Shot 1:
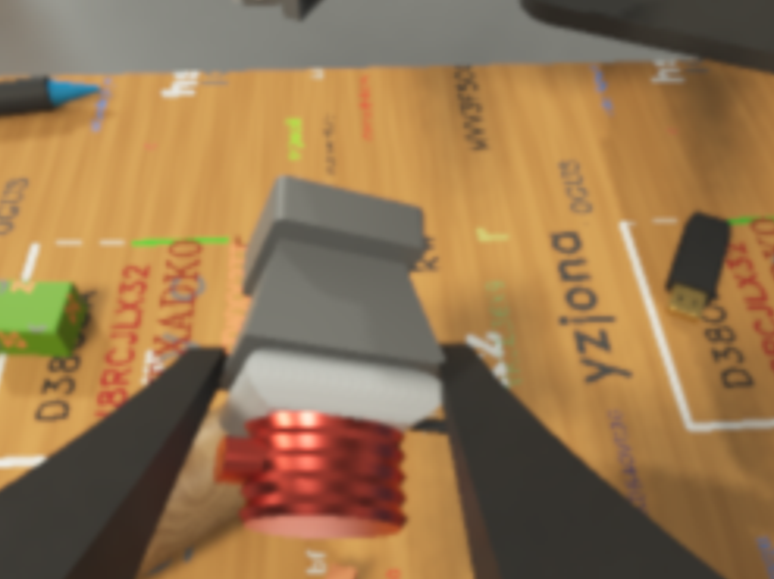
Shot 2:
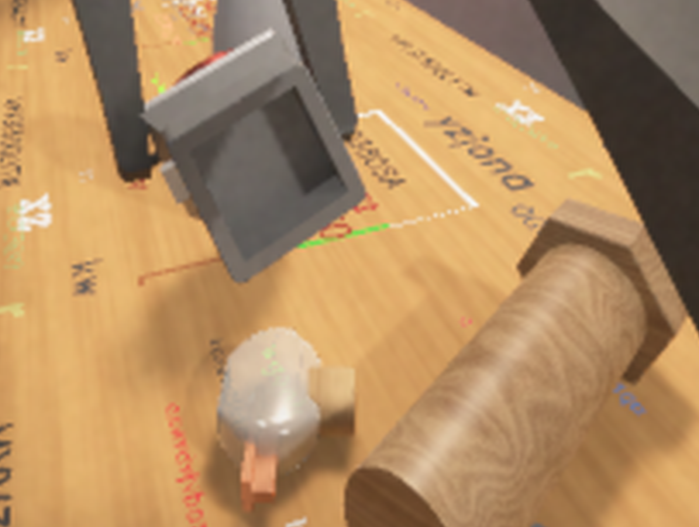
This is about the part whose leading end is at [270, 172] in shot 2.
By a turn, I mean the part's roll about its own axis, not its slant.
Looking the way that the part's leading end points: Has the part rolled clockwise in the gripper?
Yes
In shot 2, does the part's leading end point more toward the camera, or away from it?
Toward
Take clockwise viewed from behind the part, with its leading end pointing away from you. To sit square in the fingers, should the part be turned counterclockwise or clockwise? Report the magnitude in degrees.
Counterclockwise, 22°
